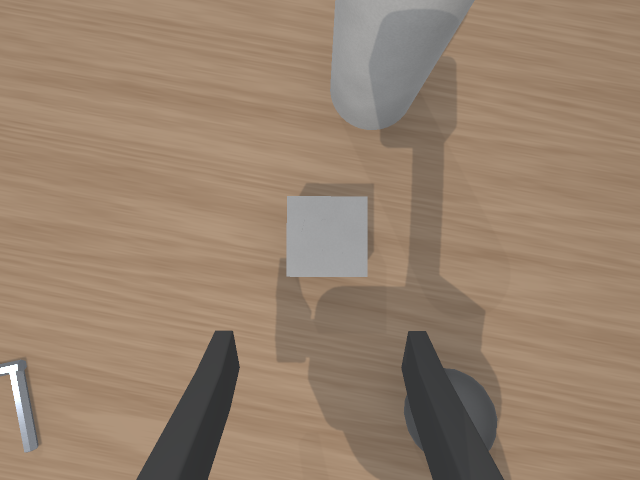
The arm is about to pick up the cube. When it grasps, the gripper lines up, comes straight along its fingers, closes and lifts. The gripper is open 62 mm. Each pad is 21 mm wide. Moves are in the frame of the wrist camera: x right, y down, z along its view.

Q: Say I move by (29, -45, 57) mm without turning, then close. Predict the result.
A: A finger hits the cube on the way in.
